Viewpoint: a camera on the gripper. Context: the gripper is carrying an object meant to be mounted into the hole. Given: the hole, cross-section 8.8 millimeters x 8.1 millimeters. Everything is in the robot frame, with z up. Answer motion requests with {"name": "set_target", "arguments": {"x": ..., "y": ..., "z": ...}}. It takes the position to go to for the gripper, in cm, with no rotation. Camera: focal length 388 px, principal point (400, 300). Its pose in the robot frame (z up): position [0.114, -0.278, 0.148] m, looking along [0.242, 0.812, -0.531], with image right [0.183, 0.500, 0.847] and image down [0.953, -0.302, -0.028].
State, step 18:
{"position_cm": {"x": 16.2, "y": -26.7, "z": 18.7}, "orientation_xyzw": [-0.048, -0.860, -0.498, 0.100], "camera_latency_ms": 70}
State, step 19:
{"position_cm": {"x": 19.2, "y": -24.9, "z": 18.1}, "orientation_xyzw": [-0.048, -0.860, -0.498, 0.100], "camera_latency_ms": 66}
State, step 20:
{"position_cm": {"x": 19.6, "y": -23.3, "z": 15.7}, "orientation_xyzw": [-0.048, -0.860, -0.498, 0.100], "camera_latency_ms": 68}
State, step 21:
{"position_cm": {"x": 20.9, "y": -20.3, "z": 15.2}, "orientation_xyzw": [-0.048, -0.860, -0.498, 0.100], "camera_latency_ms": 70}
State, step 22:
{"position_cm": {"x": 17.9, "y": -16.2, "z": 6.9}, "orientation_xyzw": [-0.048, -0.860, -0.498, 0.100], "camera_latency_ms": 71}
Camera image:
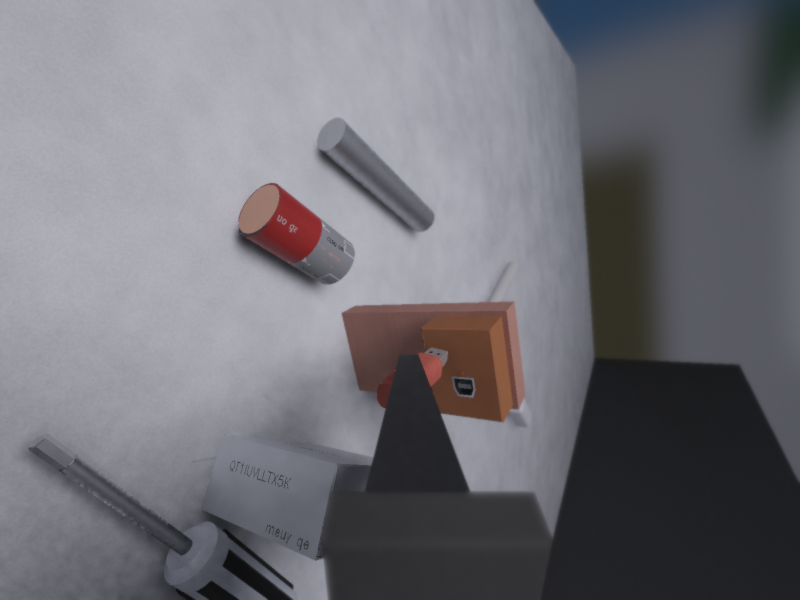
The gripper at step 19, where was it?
{"x": 19.2, "y": -24.9, "z": 18.1}
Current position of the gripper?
{"x": 17.9, "y": -16.2, "z": 6.9}
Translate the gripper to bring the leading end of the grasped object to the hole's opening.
{"name": "set_target", "arguments": {"x": 19.6, "y": -15.8, "z": 7.7}}
